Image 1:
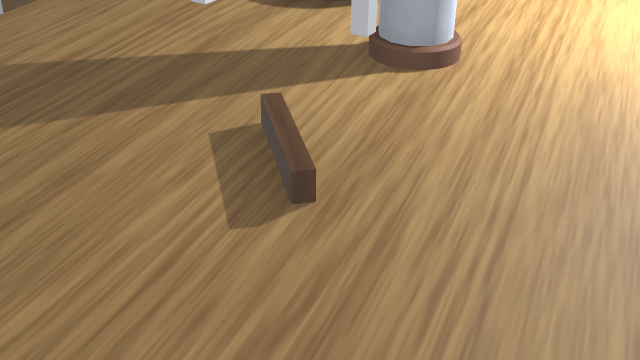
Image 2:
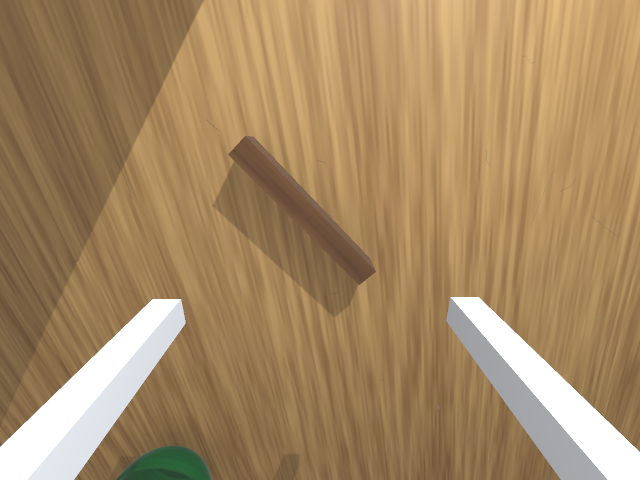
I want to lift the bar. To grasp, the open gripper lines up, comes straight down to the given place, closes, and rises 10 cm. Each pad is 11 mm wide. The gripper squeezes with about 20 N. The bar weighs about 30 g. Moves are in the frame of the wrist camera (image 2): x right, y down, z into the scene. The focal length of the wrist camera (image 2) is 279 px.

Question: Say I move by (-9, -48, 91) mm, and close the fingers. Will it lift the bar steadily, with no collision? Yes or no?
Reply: Yes

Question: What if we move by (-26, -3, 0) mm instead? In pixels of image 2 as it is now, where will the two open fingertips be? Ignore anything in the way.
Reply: (118, 303) and (383, 301)

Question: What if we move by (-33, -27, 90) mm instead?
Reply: (198, 241) and (346, 241)

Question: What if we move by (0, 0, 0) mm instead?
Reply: (184, 310) and (448, 308)

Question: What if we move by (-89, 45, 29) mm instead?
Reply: (36, 384) and (248, 382)
